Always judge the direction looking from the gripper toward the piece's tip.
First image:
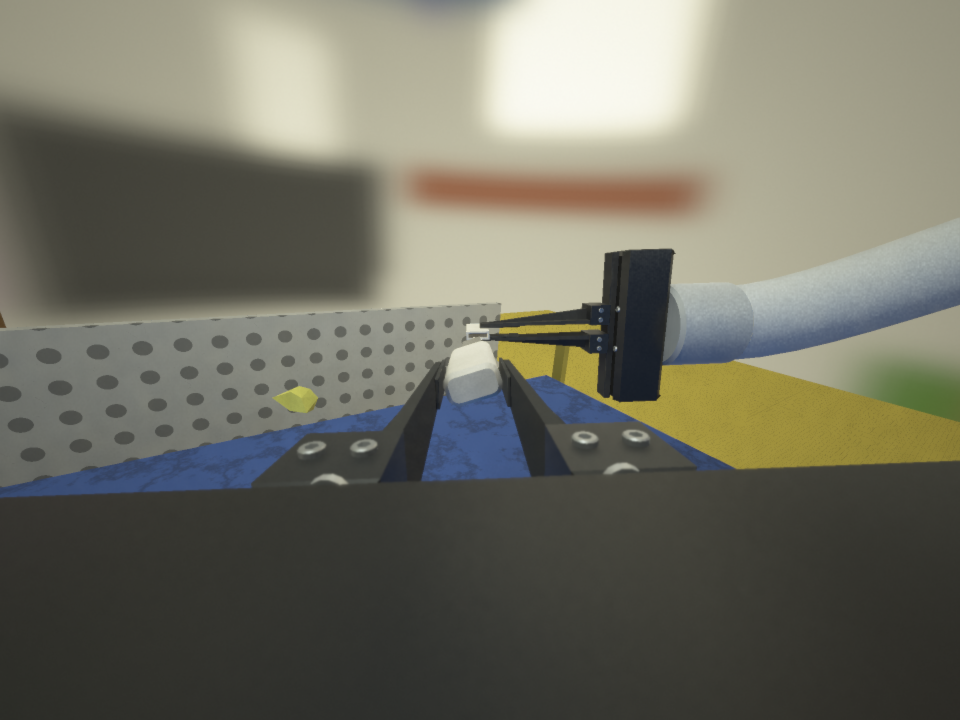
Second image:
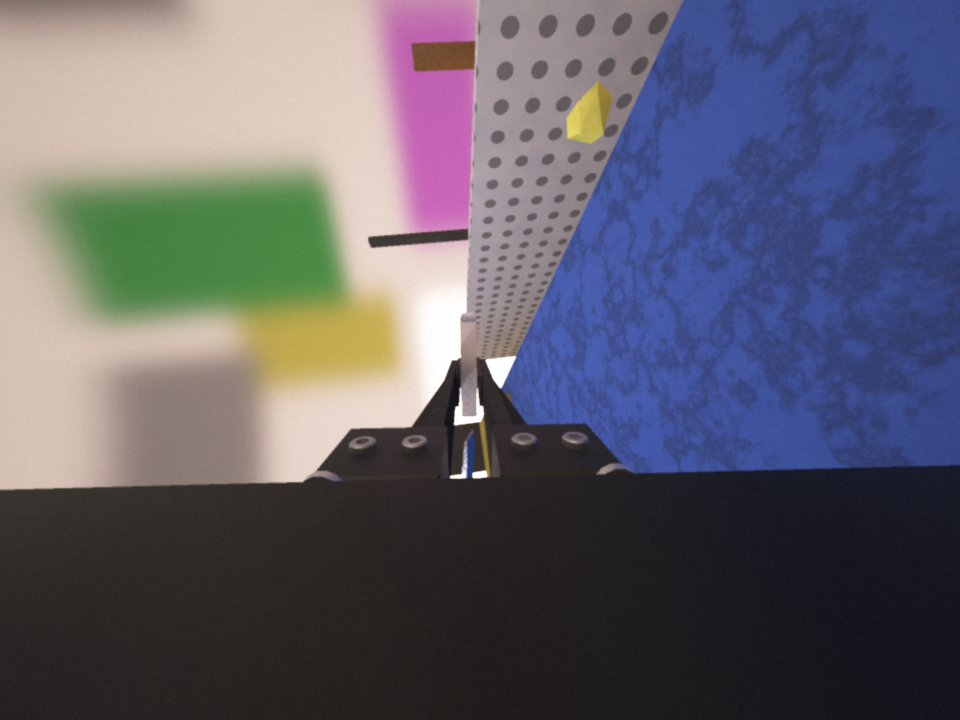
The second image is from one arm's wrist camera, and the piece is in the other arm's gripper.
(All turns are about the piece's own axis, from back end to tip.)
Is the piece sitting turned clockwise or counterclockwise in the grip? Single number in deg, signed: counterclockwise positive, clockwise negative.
+16

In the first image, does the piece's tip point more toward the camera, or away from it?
Away

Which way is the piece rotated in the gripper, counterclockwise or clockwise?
Counterclockwise
